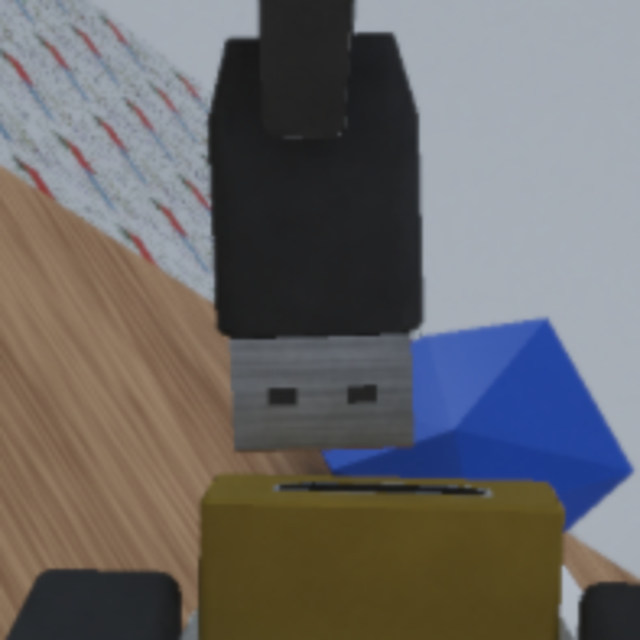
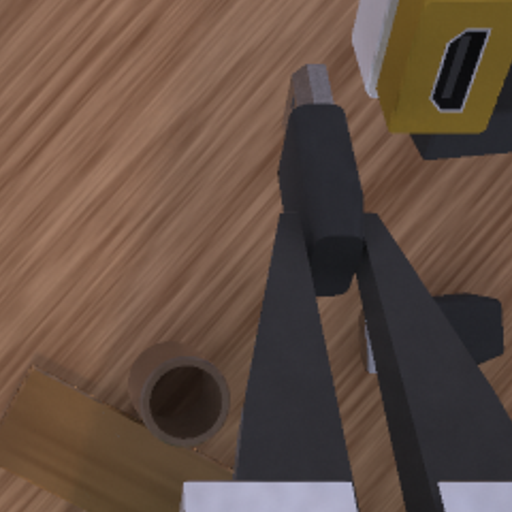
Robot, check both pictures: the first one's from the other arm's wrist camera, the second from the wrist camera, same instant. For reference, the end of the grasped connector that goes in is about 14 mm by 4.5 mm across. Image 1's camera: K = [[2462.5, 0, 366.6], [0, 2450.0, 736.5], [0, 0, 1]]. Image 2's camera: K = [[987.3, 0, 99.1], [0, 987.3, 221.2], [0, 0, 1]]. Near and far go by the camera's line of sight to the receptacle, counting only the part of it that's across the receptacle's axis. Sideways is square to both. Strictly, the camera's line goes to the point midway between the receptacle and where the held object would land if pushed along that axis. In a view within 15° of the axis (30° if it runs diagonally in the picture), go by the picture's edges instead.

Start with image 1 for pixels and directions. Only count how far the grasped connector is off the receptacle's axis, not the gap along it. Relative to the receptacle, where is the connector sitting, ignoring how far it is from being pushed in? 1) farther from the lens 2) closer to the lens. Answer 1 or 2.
1
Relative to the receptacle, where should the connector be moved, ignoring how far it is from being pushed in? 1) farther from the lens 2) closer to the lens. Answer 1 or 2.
2
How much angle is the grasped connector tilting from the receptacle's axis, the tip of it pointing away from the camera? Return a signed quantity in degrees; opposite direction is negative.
-0.3
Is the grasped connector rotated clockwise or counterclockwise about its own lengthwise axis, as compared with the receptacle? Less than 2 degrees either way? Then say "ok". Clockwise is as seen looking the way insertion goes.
ok
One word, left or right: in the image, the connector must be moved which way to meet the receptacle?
right
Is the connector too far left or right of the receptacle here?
left
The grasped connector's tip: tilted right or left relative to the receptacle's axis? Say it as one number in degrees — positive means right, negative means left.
+3.1
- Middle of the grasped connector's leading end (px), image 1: [324, 447]
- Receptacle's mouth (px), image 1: [382, 488]
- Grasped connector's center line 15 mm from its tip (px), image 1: [318, 254]
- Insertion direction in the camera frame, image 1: [-0.02, 0.98, 0.22]
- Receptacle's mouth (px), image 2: [457, 71]
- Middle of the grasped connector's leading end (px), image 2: [301, 98]
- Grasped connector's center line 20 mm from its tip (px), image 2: [320, 200]
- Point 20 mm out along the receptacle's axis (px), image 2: [494, 167]
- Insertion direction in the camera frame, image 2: [0.00, -0.73, 0.68]
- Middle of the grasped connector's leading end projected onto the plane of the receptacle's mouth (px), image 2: [301, 96]
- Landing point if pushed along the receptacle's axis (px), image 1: [324, 454]
